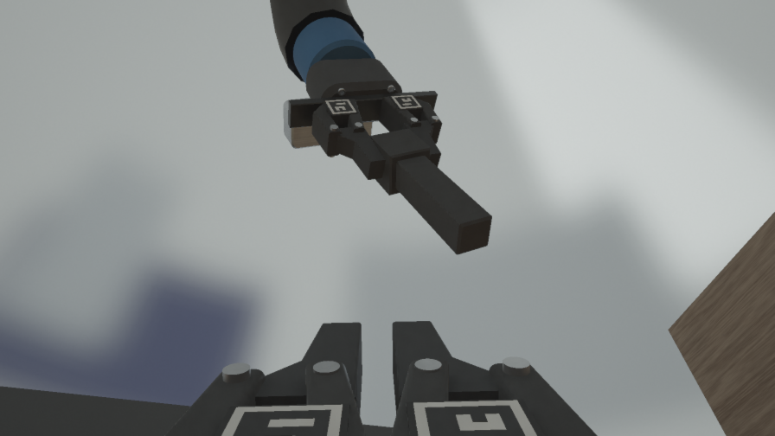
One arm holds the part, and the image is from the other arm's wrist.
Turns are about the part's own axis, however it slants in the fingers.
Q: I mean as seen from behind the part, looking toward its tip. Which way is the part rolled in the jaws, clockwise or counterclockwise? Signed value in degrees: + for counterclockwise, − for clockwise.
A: -5

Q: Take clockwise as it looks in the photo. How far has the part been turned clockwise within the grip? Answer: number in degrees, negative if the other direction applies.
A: -5
